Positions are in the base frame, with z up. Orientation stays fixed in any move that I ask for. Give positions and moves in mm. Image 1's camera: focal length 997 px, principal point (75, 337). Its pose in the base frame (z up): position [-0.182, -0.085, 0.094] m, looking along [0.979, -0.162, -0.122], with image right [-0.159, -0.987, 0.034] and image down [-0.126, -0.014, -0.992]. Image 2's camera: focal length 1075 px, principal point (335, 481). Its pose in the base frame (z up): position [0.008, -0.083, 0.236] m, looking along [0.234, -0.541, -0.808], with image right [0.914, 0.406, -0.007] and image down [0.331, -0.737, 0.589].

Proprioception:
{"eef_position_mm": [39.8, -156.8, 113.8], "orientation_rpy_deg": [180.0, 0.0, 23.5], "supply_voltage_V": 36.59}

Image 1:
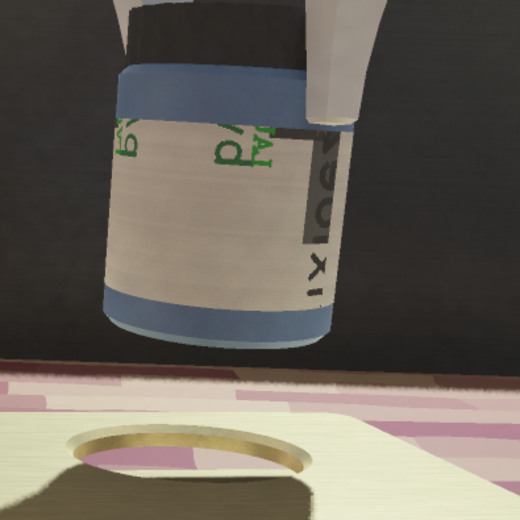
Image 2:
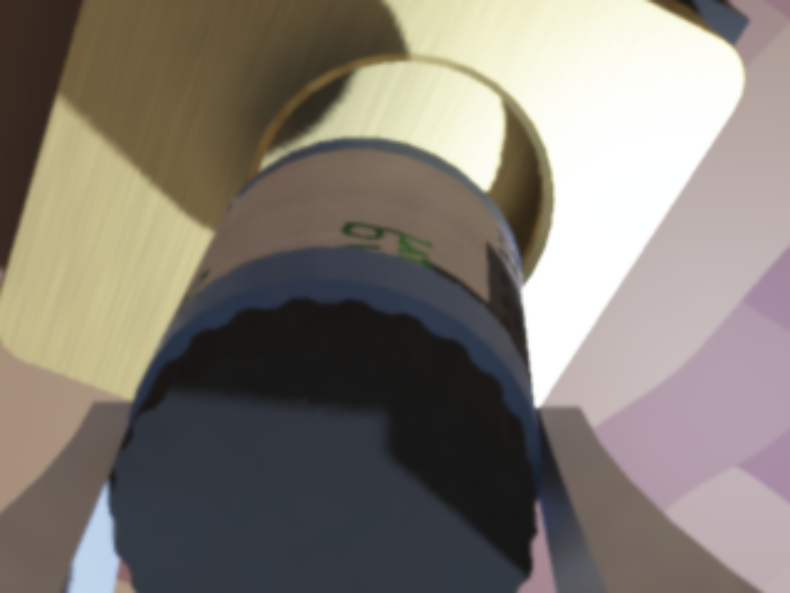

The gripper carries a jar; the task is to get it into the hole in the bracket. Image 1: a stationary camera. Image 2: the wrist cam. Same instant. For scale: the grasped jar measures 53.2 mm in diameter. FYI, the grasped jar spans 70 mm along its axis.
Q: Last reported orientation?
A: [180.0, 0.0, 23.5]
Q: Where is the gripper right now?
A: [39.8, -156.8, 113.8]
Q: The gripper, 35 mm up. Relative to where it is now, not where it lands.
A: [0.0, 0.0, 35.0]
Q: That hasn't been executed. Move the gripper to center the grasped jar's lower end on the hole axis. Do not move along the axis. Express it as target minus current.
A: [6.6, 3.2, 0.0]
